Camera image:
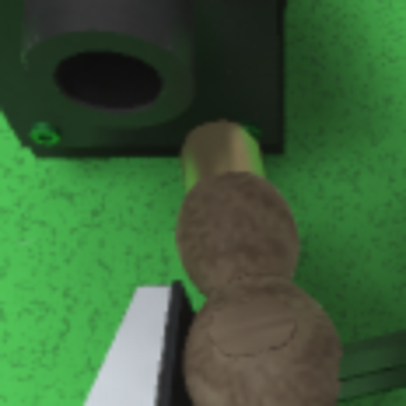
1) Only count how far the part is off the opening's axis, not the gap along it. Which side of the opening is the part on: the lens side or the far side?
the far side

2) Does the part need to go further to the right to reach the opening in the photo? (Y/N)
N

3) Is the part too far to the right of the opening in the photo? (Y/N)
Y

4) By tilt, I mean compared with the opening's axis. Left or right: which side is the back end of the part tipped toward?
Right

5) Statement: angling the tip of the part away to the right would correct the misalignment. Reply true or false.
true
